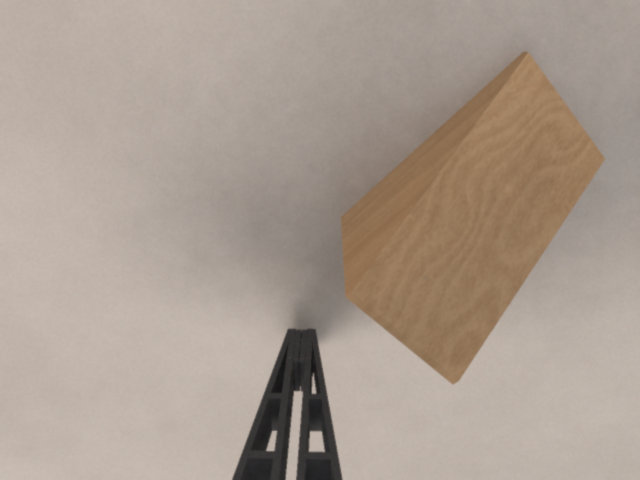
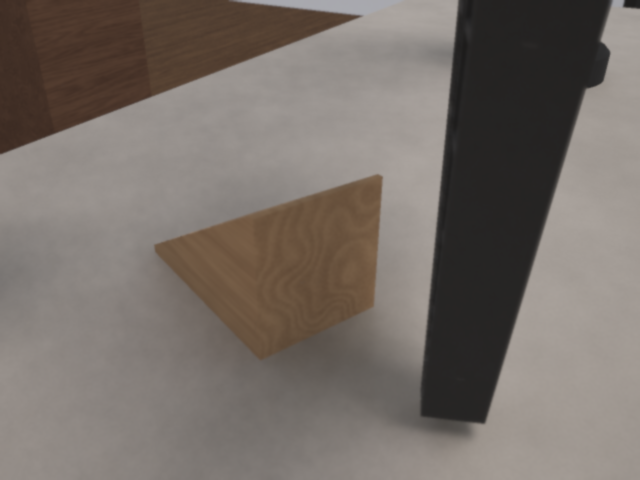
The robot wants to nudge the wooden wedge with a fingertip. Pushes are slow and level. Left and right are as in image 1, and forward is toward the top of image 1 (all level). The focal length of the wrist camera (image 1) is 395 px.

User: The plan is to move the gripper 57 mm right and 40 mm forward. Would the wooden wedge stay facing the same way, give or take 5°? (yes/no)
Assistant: no
